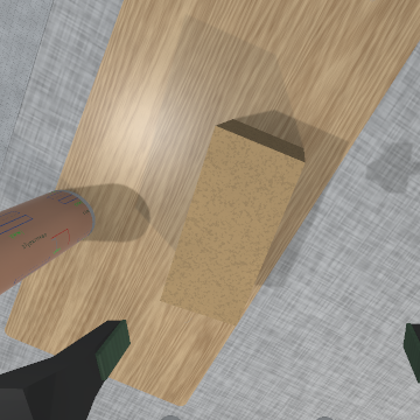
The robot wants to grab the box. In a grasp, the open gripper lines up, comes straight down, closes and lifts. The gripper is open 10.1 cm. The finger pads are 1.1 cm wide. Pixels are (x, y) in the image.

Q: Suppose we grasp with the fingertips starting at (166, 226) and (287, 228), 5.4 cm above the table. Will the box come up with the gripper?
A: Yes
